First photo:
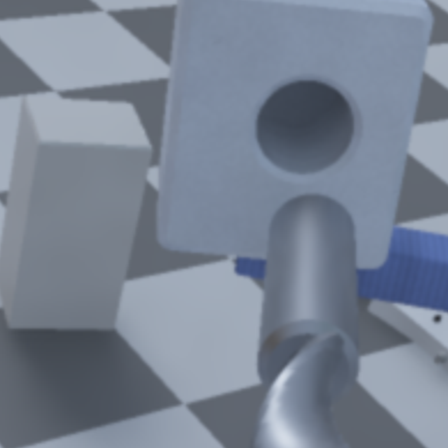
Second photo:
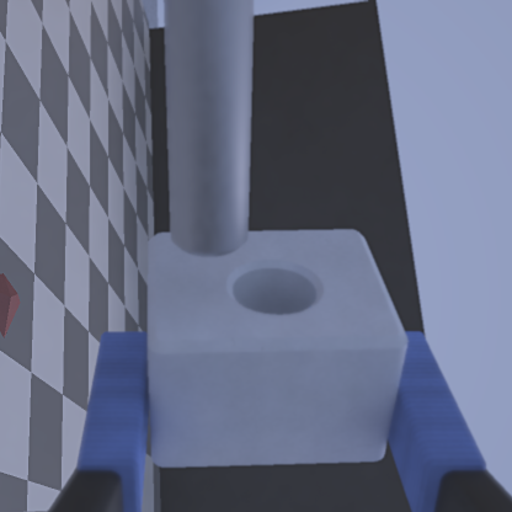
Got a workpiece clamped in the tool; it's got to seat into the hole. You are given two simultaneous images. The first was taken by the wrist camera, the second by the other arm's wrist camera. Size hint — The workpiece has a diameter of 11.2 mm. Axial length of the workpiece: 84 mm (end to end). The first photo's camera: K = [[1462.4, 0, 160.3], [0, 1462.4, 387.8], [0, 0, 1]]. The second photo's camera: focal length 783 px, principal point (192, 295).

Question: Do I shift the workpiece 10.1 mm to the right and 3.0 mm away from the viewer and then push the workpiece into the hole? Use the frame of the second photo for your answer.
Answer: Not yet. Swing the workpiece's rear end 5.2° toward the viewer, pivoting on its leading end. Then make that move, and guide it straight in.

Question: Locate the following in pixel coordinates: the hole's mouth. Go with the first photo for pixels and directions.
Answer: (305, 130)

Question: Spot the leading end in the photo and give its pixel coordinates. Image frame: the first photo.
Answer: (312, 230)

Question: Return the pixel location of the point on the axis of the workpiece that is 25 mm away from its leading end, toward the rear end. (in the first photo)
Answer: (309, 316)

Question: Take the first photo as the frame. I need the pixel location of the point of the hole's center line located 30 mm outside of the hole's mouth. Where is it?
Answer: (326, 218)

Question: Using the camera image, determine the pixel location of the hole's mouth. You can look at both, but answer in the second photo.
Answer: (274, 285)

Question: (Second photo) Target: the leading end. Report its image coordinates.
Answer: (209, 242)

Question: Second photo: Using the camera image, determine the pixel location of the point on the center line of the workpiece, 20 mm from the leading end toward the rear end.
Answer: (209, 108)

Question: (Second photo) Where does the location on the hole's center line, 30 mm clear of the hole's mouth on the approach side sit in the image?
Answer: (289, 100)

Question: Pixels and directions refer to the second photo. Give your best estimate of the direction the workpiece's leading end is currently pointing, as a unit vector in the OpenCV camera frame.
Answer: [0.01, 0.87, 0.50]

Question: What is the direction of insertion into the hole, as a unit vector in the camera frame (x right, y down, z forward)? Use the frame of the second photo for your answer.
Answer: [0.00, 0.82, 0.58]

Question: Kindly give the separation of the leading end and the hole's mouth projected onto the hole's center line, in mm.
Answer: 9.0

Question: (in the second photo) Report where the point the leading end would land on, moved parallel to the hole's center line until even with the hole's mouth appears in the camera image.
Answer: (208, 293)

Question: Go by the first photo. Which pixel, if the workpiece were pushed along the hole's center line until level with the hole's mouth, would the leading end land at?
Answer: (306, 204)
